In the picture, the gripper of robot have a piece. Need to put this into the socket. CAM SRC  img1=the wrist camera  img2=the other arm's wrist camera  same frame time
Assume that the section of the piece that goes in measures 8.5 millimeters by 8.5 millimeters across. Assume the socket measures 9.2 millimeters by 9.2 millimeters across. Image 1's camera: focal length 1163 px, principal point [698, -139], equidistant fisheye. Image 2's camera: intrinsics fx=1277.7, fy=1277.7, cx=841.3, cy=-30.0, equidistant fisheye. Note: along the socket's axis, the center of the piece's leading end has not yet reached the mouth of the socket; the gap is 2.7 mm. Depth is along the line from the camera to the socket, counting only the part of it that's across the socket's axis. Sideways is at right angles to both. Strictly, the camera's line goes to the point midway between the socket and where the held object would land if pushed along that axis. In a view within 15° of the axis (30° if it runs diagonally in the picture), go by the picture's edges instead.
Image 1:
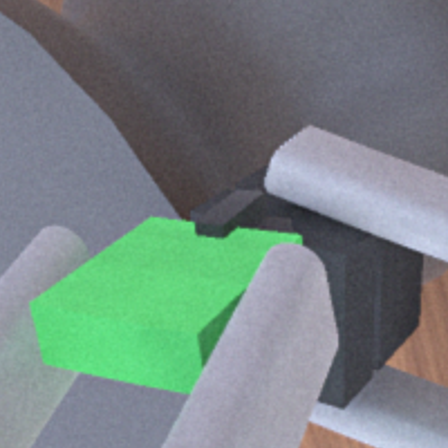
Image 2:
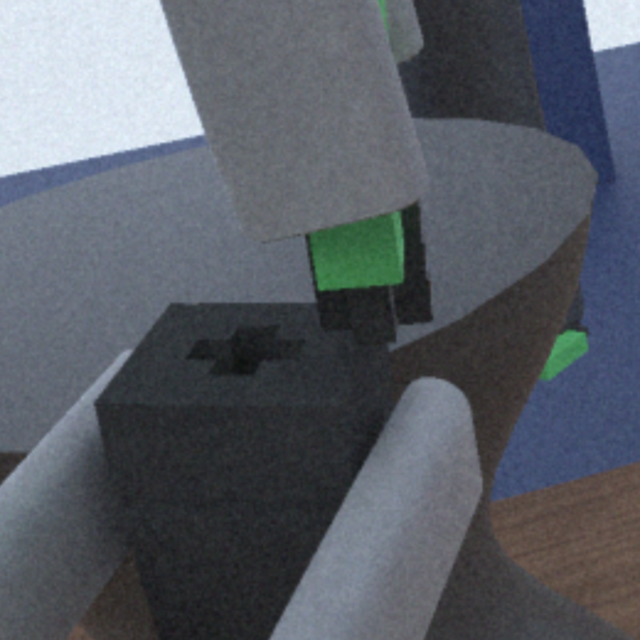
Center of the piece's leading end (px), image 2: [378, 318]
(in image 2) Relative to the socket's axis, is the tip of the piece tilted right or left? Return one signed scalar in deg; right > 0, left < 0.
2
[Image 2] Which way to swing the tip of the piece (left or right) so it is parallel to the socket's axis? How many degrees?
2 degrees left
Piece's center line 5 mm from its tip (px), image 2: [368, 258]
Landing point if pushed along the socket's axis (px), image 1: [269, 219]
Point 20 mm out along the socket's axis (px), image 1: [164, 394]
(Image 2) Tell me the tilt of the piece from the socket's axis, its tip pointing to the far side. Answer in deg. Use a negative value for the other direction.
5
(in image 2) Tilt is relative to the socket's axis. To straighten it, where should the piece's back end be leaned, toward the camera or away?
It should be leaned away from the camera.
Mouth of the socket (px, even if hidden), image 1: [265, 311]
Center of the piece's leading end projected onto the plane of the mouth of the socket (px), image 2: [383, 351]
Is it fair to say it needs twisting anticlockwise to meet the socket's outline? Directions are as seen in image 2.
No
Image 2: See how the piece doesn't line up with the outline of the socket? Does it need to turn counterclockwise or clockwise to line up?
clockwise
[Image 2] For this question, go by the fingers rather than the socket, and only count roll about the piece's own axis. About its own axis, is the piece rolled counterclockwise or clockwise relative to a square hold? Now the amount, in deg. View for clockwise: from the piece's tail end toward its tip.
1 degree clockwise
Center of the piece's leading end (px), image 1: [256, 228]
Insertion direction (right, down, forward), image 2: [0.02, 0.99, 0.15]
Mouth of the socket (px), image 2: [245, 350]
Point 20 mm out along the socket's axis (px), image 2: [207, 98]
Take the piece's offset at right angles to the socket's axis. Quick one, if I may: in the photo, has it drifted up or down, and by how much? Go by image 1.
Up, 7.5 mm
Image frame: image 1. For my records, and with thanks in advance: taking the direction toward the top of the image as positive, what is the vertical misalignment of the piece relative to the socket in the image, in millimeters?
+7.5 mm
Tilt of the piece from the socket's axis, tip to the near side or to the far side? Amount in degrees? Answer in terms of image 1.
3 degrees to the far side
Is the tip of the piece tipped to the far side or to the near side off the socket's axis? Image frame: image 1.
Far side
